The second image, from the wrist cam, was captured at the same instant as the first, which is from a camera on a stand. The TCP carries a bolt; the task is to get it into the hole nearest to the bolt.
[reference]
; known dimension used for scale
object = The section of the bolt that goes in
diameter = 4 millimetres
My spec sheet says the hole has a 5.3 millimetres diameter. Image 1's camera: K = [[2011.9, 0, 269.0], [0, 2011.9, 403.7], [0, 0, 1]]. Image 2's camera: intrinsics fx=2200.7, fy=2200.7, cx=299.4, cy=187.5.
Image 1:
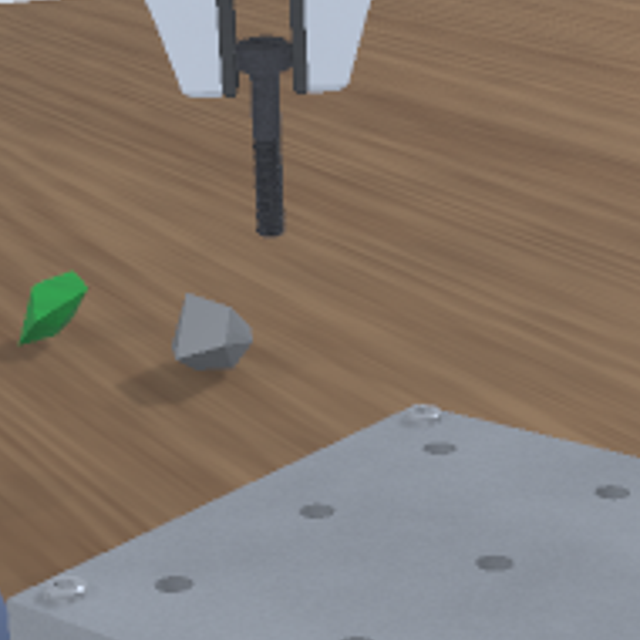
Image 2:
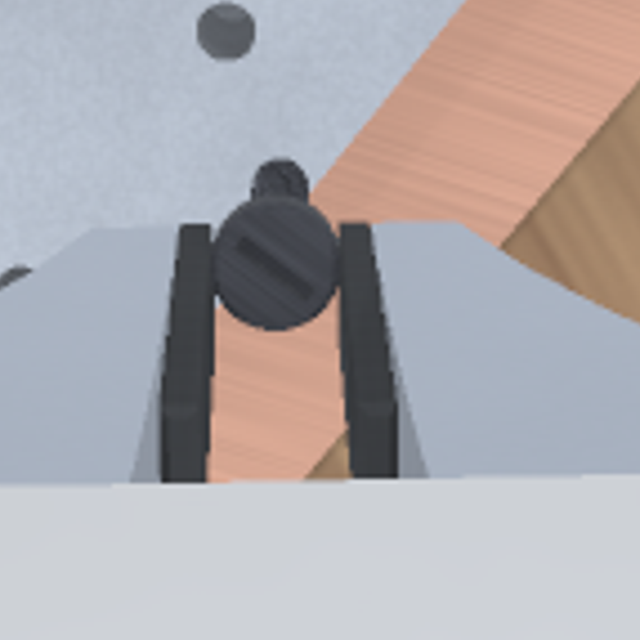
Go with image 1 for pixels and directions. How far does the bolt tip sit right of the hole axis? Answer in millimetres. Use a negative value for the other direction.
-5
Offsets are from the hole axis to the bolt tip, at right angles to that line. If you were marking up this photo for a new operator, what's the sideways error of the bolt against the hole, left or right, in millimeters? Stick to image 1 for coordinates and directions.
Left, 5 mm
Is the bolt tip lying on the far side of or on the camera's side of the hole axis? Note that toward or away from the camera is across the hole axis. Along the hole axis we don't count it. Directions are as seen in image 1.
Far side
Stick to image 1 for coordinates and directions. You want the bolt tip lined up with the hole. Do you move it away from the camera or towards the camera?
Towards
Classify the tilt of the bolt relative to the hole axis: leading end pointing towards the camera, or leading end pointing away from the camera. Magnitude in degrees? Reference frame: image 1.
Away, 6°
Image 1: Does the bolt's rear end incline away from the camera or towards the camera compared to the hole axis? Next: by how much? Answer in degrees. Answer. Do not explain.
Towards, 6°
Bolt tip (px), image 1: [270, 232]
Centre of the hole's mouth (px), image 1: [316, 511]
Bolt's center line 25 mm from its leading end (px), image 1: [263, 56]
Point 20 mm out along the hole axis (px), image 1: [313, 380]
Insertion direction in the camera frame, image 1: [0.03, 0.94, 0.34]
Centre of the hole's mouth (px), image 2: [226, 31]
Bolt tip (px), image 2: [280, 185]
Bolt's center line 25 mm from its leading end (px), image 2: [275, 262]
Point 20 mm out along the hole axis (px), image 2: [215, 88]
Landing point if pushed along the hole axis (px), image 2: [288, 49]
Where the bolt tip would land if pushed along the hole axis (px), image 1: [279, 507]
